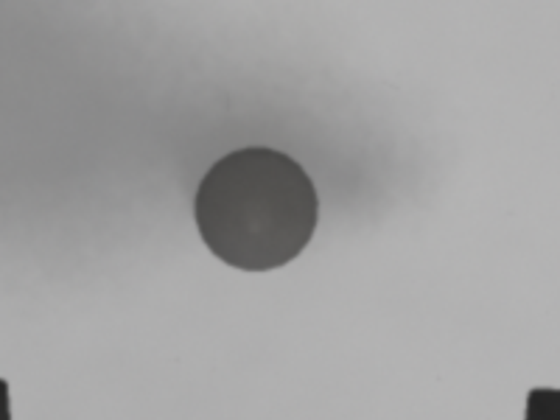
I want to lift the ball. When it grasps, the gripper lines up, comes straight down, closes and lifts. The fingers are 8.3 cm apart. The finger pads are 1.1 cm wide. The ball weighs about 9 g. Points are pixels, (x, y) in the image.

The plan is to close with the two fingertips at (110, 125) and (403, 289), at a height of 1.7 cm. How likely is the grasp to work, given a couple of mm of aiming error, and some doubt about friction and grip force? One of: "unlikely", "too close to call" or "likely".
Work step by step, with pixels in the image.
Way in: clear.
The fingers overlap it by 1.4 cm from their tips.
Width at the pads: 2.9 cm
Once gripped, the pads press on it about 10° from head-on.
Weight: about 9 g
Center of mass: (256, 209), 0.1 cm horizontally from the middle of where it's gripped
The pads can hold that.
Answer: likely
